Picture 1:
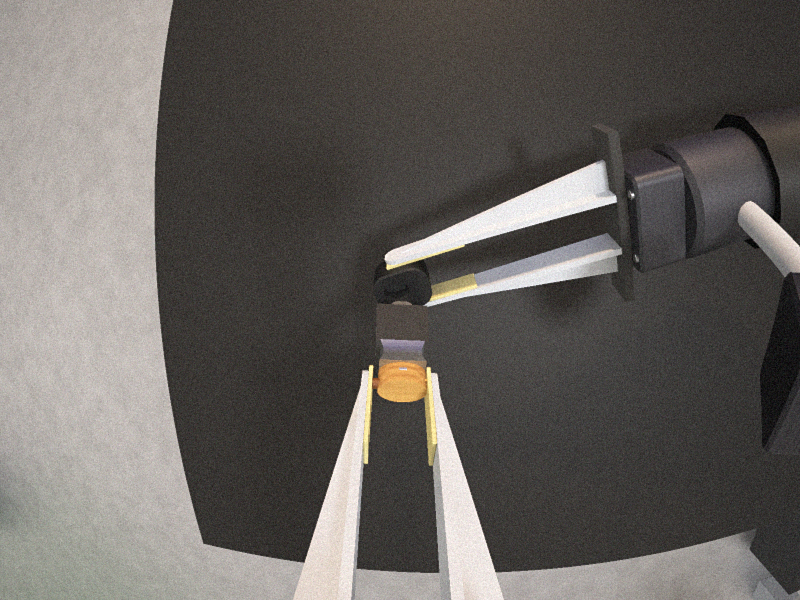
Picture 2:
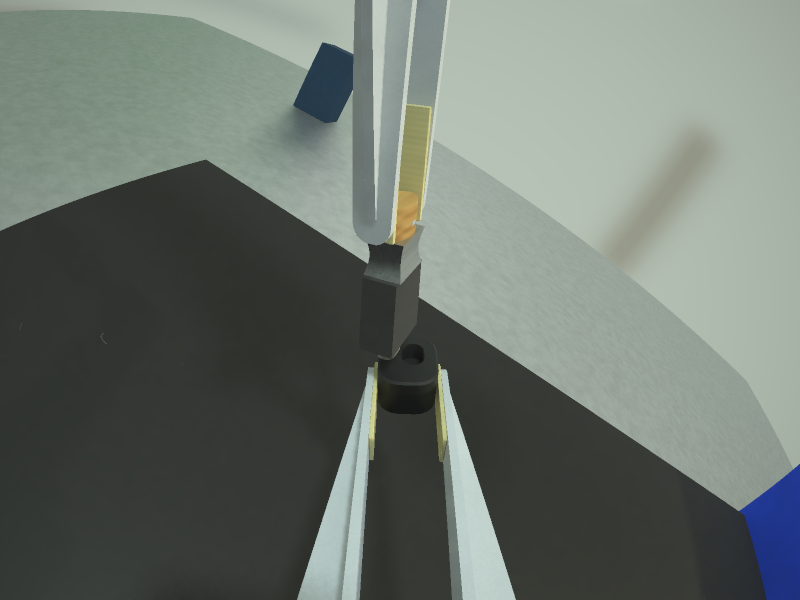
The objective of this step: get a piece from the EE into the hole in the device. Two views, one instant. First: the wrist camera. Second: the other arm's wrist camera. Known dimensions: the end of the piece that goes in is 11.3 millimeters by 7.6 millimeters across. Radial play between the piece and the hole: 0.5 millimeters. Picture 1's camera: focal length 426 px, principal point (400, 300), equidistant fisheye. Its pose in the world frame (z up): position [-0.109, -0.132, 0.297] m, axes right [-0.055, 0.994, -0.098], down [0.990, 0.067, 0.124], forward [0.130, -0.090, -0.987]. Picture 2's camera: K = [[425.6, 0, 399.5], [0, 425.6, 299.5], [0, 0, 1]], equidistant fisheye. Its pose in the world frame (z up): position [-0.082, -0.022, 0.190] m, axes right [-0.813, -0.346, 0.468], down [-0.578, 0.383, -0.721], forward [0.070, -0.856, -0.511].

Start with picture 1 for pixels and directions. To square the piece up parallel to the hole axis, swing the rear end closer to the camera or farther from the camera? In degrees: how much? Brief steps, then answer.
Tip at (401, 307)
50 mm back along its center line: (402, 375)
If it were straight, that would be at (405, 377)
The difference has a component of 2.4 px closer to the camera
At about 1.88 px/mm, that's 2.4 / 1.88 = 1.3 mm
Its rear end leans asin(1.3 / 50) = 1° that way, so its tip points farther from the camera
Answer: farther, 1 deg
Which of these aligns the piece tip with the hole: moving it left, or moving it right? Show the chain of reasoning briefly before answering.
Tip at (401, 307), hole at (396, 291)
Gap along the axis ≈ 0.3 mm
Pushed straight in, it lands at (401, 307)
Its miss has a component of 4.2 px right
Scale that way ≈ 2.08 px/mm
Offset = 4.2 / 2.08 = 2.0 mm
Answer: left
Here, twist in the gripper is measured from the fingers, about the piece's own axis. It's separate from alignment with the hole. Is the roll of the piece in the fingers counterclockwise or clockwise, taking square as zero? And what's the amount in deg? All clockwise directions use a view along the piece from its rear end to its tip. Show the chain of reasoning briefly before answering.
Across its tip, its midline runs from (390, 307) to (412, 308)
Square in the fingers, that would run from (390, 307) to (412, 308)
So it's rolled about 0°
Answer: 0 deg
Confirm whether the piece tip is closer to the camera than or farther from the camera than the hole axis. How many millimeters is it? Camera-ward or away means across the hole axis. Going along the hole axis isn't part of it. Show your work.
Picture 1: tip at (401, 307), hole at (396, 291)
Picture 2: tip at (387, 350), hole at (412, 353)
Let g be the gap along the axis, d the offset away from picture 1's camera, and s the offset to the right in picture 1
s ≈ 2.0 mm
In picture 1 it looks 8.1 mm out along the axis: 0.51 g + 0.86 d - 0.01 s = 8.1
In picture 2 it looks 0.4 mm out along the axis: 0.76 g + 0.16 d - 0.63 s = 0.4
Solving: g = 0.2 mm, d = 9.3 mm
Answer: farther, 9.3 mm
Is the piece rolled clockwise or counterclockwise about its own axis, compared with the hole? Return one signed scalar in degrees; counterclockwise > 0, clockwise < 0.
-23
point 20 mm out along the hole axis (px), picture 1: (397, 314)
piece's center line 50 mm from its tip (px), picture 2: (396, 227)
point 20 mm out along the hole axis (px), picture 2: (416, 310)
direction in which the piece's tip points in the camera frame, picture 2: [-0.07, 0.84, 0.54]
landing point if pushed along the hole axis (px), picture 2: (387, 351)
